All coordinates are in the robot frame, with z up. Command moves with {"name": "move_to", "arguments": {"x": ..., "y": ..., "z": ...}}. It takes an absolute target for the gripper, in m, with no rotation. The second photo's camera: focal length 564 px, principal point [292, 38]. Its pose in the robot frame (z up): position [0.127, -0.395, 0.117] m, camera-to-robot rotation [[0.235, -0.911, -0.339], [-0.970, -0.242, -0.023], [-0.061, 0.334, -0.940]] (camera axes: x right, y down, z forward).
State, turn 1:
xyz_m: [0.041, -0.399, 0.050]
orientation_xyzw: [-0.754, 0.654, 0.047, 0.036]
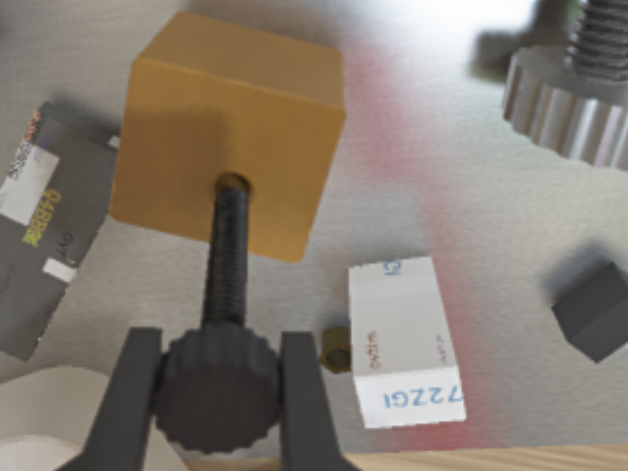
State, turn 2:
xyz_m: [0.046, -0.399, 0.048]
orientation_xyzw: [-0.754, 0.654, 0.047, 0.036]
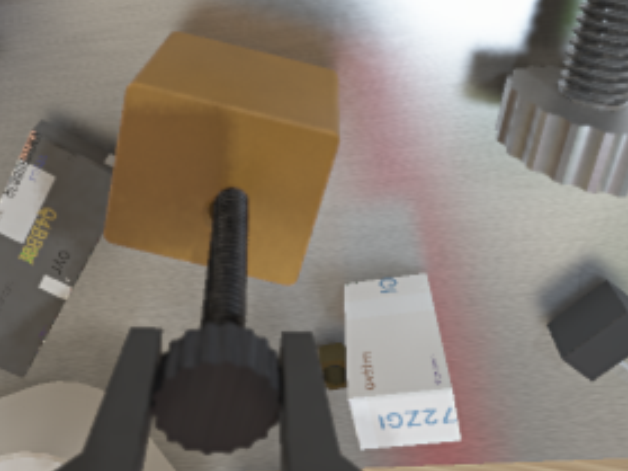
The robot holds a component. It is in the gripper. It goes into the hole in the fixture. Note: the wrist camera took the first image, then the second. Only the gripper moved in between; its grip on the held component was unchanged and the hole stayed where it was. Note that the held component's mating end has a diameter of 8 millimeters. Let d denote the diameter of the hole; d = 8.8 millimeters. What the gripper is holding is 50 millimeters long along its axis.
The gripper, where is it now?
[0.046, -0.399, 0.048]
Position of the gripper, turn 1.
[0.041, -0.399, 0.050]
